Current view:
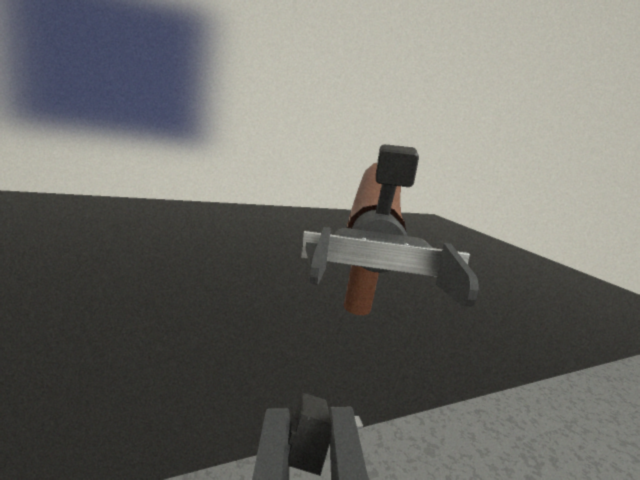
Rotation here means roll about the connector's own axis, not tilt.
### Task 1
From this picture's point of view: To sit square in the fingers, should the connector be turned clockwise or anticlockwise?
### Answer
Anticlockwise
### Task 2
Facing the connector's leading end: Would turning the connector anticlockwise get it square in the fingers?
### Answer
No
